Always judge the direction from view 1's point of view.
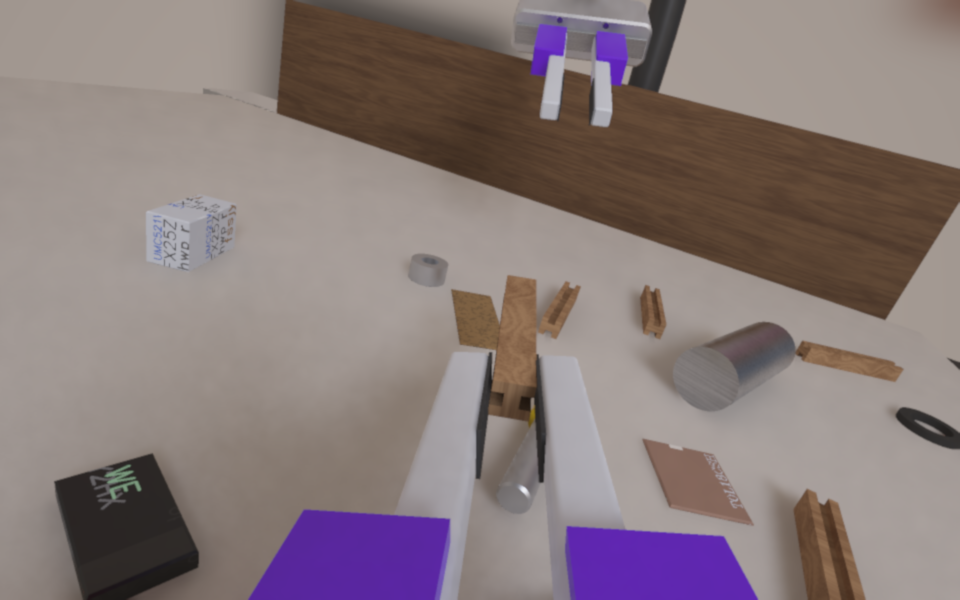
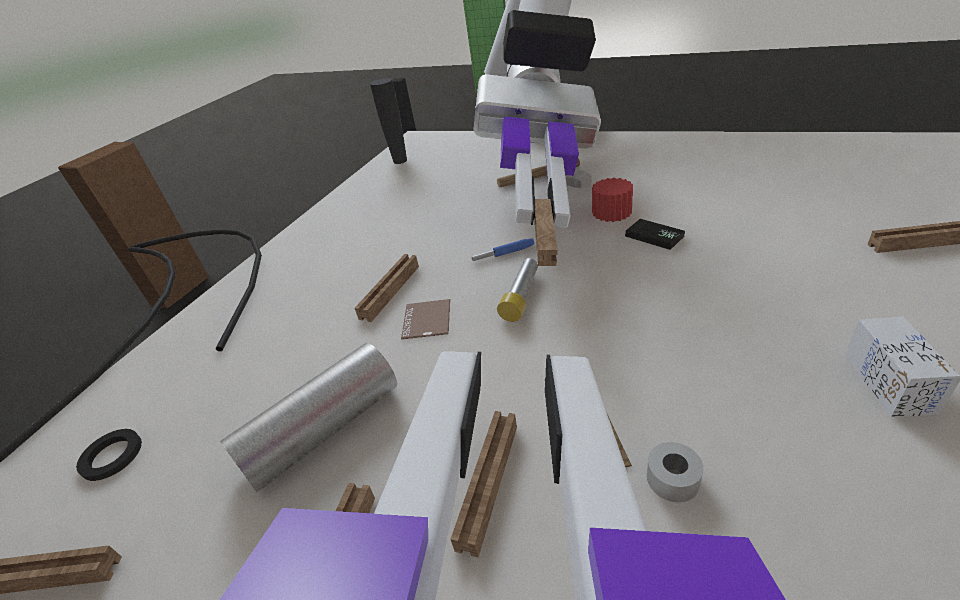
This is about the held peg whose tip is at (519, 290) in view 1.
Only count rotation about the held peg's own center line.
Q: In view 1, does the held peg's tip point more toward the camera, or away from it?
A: Away

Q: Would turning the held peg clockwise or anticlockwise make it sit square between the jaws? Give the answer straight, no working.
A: Anticlockwise
